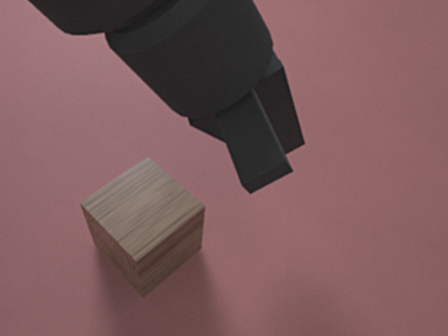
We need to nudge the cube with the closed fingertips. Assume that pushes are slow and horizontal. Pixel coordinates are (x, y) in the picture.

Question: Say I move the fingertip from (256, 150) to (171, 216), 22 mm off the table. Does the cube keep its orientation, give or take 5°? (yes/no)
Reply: no
